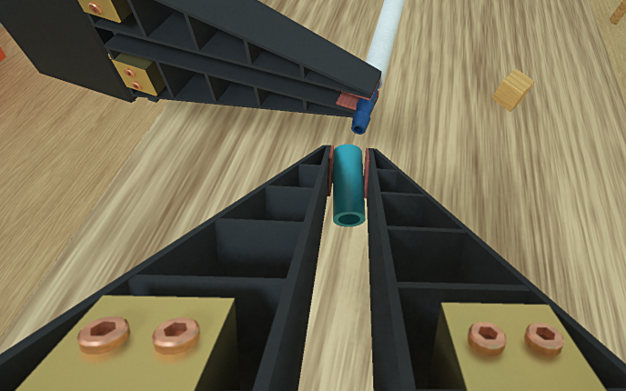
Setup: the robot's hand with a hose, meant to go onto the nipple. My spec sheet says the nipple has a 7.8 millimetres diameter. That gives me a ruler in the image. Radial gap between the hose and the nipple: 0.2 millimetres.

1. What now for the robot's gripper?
Tilt the hose's tail end 14° left, pivoting on its leading end. Move the hose 2 mm right and 1 mm closer to the camera. Then push it straight on.
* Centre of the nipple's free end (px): [358, 129]
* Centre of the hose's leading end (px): [347, 152]
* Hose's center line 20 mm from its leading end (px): [348, 194]
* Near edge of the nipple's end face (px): [359, 125]
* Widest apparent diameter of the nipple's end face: 14 px
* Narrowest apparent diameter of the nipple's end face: 9 px
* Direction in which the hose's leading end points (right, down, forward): [-0.09, -0.84, 0.53]
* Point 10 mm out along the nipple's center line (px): [353, 147]
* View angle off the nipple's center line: 50°
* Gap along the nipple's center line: 12 mm
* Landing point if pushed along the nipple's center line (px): [354, 130]
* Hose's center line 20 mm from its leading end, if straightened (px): [335, 193]
